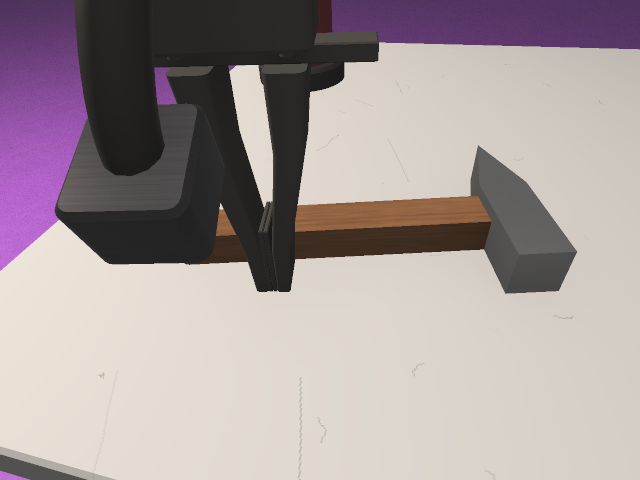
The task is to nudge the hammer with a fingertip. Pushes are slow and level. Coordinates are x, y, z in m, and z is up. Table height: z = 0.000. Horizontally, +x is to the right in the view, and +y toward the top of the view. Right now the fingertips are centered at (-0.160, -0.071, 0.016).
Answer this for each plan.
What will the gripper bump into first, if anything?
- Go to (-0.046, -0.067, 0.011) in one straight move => The hammer
